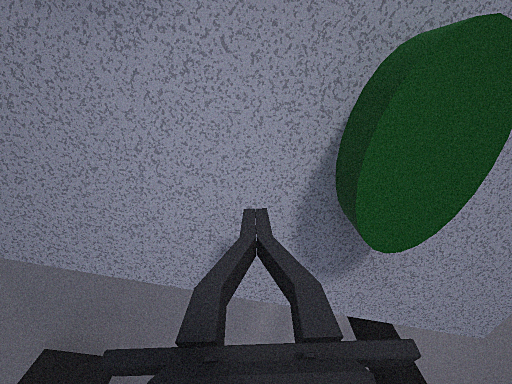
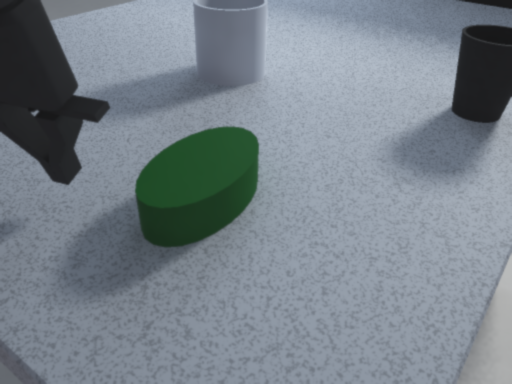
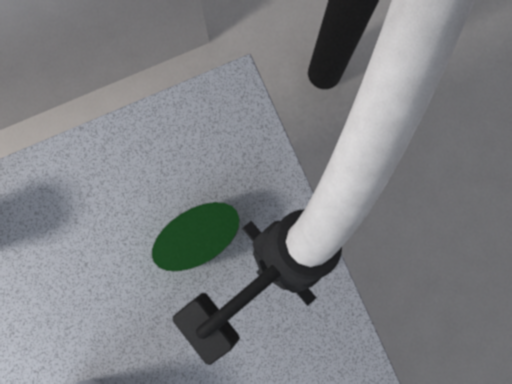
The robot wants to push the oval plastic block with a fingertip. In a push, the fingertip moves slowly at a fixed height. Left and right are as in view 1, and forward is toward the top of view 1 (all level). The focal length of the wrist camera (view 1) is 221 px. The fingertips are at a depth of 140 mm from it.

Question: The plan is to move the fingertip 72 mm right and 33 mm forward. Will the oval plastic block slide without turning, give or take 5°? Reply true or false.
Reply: true

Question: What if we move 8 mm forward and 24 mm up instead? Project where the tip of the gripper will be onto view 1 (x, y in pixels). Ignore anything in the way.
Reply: (256, 229)

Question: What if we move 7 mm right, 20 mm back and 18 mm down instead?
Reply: (264, 228)

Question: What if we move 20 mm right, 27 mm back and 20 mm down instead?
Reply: (280, 233)

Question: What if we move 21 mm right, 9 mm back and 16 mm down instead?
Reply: (284, 216)

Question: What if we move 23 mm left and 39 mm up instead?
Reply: (207, 263)

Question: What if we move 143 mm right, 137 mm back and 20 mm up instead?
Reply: (429, 369)
